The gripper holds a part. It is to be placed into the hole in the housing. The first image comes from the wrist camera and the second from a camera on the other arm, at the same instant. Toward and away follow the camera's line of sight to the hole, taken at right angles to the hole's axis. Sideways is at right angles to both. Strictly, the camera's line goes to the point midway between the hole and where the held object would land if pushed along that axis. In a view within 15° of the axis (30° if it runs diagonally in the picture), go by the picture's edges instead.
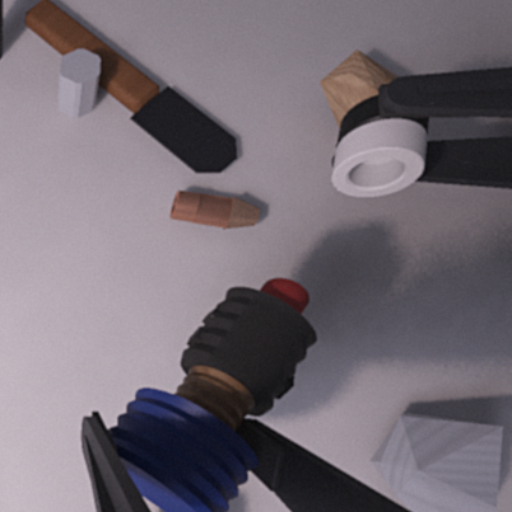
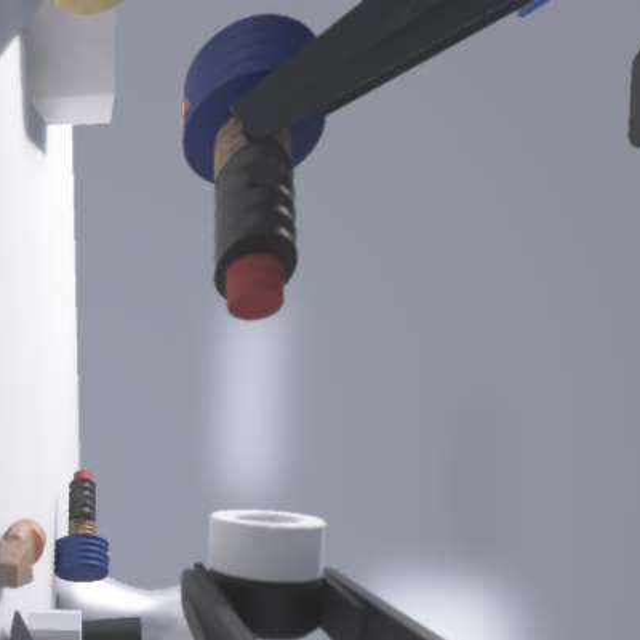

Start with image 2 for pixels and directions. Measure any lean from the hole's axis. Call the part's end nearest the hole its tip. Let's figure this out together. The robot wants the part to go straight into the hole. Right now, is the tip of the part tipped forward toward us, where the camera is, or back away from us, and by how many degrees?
Forward toward us, 21 degrees.

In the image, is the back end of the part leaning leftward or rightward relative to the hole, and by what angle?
Leftward, 3°

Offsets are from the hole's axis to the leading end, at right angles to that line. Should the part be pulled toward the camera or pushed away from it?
pulled

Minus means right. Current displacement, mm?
4.5 mm
